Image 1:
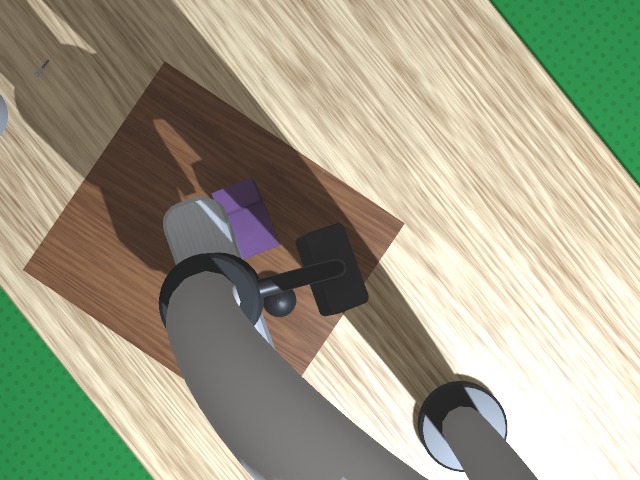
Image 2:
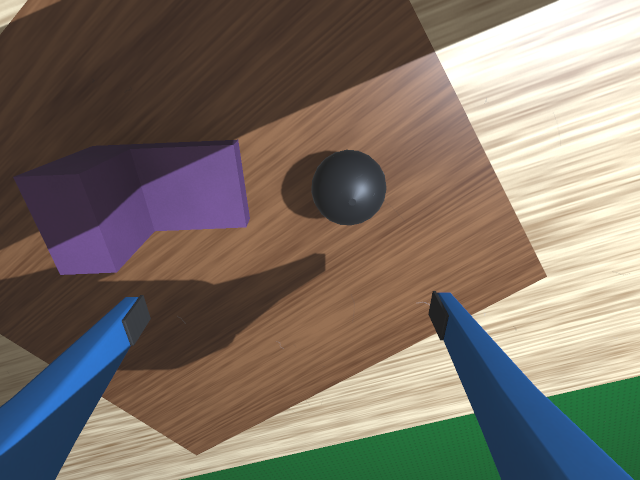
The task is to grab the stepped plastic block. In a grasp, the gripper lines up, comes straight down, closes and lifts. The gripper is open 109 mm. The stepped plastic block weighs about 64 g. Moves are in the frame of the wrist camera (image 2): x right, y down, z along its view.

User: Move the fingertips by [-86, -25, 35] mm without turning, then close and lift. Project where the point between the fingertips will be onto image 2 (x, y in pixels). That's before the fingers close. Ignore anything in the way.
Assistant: [120, 239]

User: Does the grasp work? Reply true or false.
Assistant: true

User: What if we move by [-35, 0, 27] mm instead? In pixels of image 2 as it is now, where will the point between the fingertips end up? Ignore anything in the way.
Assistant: [220, 293]

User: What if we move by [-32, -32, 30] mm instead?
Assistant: [229, 225]
